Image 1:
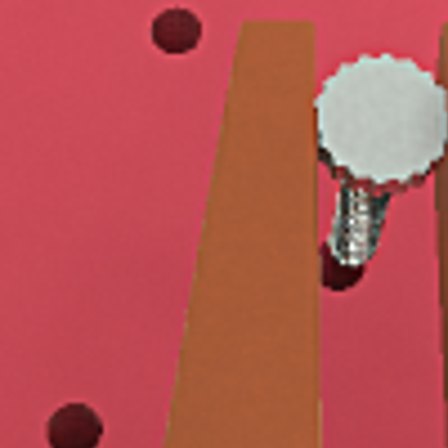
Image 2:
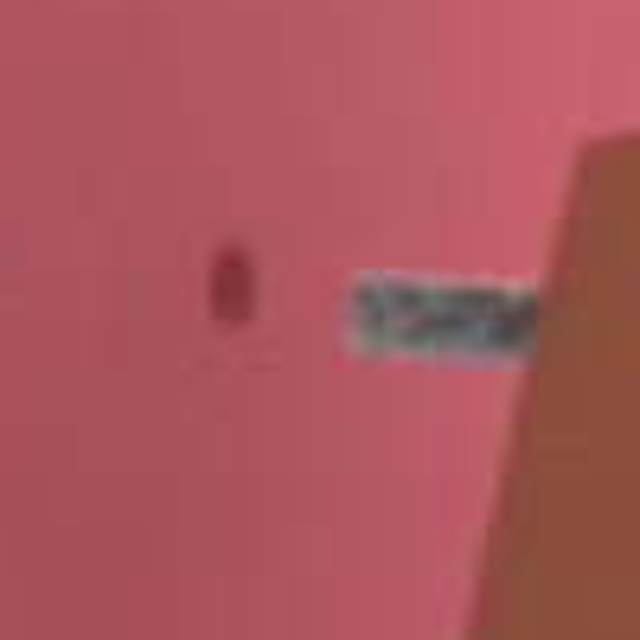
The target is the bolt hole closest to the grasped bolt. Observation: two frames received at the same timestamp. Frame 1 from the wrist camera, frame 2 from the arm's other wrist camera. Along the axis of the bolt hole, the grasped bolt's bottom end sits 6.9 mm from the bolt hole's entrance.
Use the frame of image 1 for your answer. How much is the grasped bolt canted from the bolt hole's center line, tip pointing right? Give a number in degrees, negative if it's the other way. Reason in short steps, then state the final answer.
Tip at [352, 243]
20 mm back along its center line: [374, 155]
If it were straight, that would be at [361, 156]
The difference has a component of 12.5 px right
At about 13.85 px/mm, that's 12.5 / 13.85 = 0.9 mm
Its tail end leans asin(0.9 / 20) = 3° that way, so its tip points left
=> -3
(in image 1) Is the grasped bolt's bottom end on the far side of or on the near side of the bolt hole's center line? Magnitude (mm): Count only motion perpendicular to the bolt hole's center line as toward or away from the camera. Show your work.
Image 1: tip at [352, 243], bolt hole at [338, 264]
Image 2: tip at [359, 310], bolt hole at [233, 284]
Let g be the gap along the axis, d the offset away from image 1's camera, and s the offset to the right in image 1
s ≈ 1.1 mm
In image 1 it looks 1.8 mm out along the axis: 0.31 g + 0.95 d - 0.01 s = 1.8
In image 2 it looks 6.2 mm out along the axis: 0.86 g + 0.33 d + 0.38 s = 6.2
Solving: g = 6.8 mm, d = -0.3 mm
=> near side, 0.3 mm
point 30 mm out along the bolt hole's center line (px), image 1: [348, 135]
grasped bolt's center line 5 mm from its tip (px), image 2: [453, 318]
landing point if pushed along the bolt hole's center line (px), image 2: [238, 303]
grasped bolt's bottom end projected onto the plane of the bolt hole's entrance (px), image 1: [350, 269]
